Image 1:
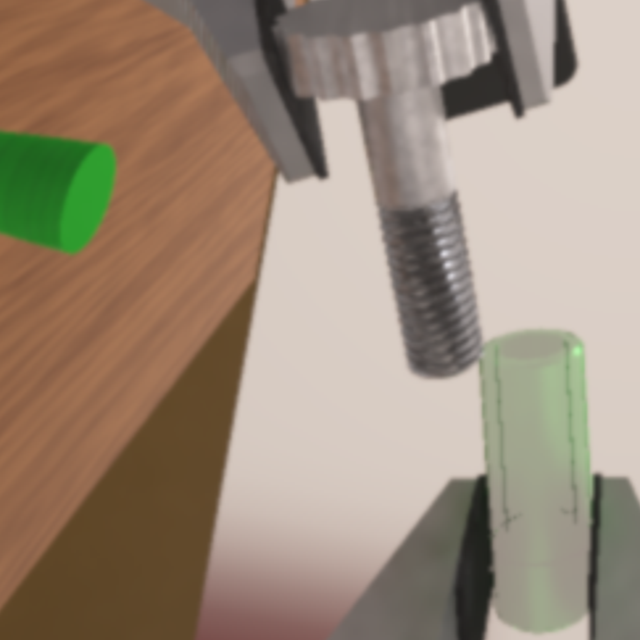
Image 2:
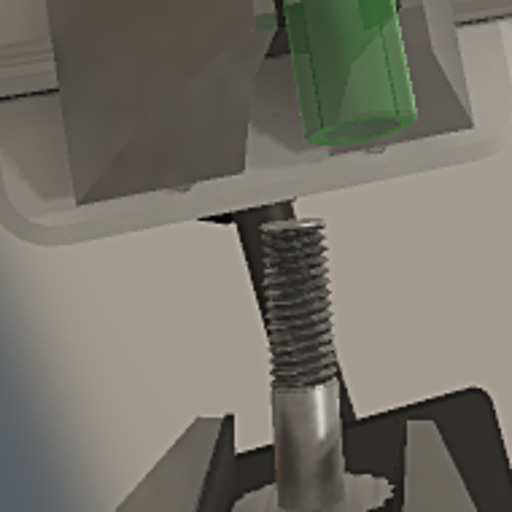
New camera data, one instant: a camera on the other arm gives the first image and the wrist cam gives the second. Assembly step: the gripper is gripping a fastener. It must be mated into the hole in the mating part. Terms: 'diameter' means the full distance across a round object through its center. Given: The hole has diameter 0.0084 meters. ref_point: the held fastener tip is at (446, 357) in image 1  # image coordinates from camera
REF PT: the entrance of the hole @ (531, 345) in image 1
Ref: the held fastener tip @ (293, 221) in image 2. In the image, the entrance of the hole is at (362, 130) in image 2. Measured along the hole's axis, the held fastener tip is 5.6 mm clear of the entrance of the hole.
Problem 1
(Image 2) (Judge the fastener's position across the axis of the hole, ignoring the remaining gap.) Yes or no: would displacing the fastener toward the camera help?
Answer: Yes

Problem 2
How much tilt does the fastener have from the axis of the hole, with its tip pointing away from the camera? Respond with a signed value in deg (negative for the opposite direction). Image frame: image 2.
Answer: -12

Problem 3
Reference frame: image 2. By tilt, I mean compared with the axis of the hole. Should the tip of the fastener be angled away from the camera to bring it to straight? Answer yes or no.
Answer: yes

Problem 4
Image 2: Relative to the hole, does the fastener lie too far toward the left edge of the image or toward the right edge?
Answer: It lies too far toward the left edge.

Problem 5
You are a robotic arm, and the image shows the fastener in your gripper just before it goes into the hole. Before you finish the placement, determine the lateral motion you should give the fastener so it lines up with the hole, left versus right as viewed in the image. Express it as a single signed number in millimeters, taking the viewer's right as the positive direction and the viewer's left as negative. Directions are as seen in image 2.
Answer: +9.3 mm

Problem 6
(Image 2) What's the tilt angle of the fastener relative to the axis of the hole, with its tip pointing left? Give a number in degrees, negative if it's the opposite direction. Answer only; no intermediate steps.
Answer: -5

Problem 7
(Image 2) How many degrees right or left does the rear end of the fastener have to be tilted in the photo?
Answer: 5° right.
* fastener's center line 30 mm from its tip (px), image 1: (395, 79)
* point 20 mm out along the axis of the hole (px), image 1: (521, 178)
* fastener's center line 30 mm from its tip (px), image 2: (310, 485)
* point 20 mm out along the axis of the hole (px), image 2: (396, 319)
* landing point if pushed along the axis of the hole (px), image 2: (286, 175)
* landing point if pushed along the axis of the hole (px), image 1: (450, 411)
